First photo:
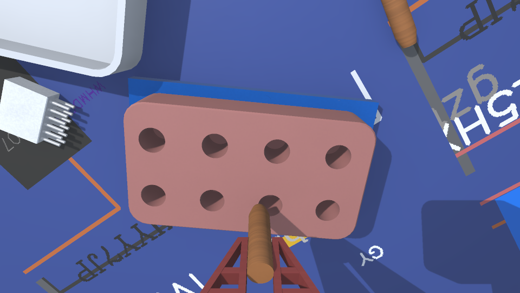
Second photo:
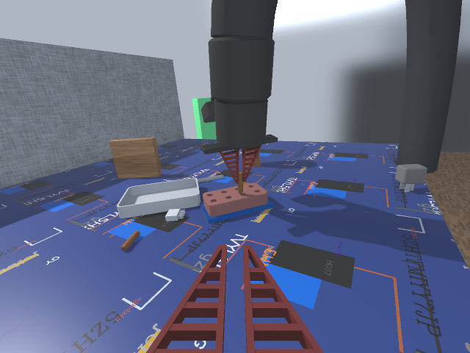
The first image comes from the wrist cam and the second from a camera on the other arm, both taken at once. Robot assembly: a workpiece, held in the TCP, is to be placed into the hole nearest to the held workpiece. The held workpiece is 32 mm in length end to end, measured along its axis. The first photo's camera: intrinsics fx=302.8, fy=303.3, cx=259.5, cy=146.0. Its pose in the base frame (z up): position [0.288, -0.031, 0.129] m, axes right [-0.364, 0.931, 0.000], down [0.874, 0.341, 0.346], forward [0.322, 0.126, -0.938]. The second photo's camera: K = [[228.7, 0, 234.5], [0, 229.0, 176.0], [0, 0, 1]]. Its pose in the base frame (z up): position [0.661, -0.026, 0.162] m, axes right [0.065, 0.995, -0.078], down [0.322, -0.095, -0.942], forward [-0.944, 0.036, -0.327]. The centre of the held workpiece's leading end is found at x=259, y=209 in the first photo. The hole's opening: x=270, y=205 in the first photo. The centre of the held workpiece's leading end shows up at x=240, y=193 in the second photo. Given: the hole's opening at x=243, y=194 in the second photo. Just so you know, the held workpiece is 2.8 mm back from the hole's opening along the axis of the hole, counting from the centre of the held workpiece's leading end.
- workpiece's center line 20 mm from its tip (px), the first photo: x=259, y=244
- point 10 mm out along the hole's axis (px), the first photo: x=271, y=220
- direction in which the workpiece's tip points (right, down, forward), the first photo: [-0.02, -0.38, 0.93]
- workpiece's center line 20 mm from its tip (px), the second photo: x=240, y=180
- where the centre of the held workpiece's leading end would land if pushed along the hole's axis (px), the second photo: x=240, y=194
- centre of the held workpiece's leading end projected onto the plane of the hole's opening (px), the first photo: x=259, y=205

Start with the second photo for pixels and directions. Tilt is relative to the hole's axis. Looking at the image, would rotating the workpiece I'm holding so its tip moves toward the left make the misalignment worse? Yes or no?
Yes

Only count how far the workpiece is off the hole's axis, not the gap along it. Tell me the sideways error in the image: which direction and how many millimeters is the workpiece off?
Left, 4 mm

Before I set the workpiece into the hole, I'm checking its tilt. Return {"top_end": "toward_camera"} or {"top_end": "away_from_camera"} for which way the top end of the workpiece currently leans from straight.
{"top_end": "toward_camera"}

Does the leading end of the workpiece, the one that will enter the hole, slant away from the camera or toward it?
away

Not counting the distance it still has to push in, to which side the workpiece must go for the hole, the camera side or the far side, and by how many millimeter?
To the far side, 2 mm.

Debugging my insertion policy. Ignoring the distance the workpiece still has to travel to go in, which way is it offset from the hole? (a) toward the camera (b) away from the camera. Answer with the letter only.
a
